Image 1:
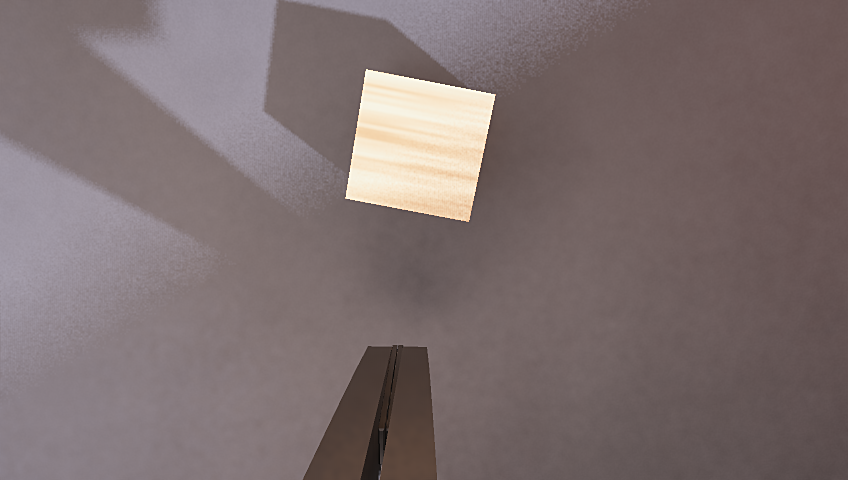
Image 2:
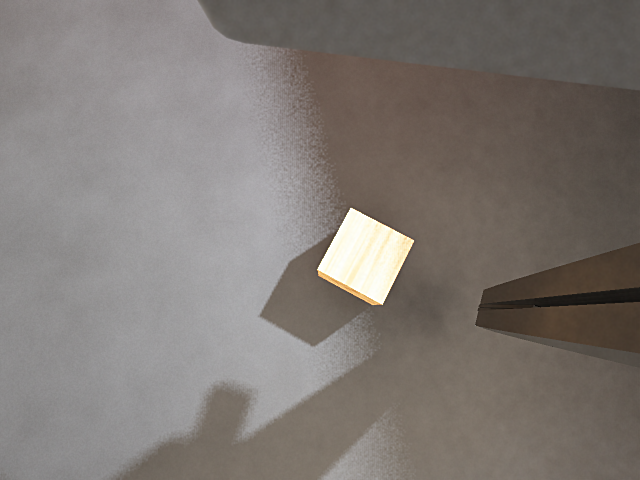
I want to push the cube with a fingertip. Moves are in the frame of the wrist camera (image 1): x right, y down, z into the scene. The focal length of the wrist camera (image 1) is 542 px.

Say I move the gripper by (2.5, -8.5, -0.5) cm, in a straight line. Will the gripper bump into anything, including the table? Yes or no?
Yes

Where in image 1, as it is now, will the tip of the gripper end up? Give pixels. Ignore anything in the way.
(484, 62)

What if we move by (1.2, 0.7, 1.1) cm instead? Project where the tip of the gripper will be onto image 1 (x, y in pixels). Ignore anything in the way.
(438, 373)

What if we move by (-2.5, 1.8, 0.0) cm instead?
(313, 419)

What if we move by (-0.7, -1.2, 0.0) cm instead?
(372, 317)
